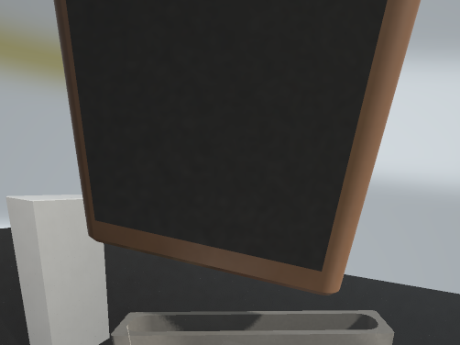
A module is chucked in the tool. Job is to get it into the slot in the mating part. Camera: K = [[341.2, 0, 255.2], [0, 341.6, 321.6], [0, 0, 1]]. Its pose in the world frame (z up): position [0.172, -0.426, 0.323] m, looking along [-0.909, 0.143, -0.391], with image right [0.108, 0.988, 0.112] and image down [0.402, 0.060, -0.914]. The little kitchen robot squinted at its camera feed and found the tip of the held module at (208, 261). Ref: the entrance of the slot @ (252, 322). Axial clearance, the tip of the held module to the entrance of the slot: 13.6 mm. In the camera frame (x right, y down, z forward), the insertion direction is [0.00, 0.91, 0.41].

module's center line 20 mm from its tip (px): (213, 155)
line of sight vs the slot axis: 66 degrees
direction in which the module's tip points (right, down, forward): [-0.12, 0.84, 0.53]
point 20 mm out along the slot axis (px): (252, 229)
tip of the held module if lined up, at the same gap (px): (252, 261)
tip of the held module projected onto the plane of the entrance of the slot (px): (211, 322)
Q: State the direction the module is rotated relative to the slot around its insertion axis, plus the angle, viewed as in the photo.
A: clockwise, 17°
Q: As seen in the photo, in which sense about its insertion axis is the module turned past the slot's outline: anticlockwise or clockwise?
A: clockwise
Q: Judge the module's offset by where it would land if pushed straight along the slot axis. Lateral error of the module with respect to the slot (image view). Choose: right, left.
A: Left
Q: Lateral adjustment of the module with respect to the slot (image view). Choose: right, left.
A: Right
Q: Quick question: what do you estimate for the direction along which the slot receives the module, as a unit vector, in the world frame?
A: [-0.01, 0.12, -0.99]
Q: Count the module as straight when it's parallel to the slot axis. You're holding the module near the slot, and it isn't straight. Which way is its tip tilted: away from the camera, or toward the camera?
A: away
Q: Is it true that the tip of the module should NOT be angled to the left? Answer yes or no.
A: yes
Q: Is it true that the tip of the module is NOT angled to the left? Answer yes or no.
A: no
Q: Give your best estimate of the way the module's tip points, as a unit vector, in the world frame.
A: [-0.16, 0.01, -0.99]
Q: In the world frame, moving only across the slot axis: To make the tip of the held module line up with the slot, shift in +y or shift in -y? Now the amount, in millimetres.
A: +y, 9 mm
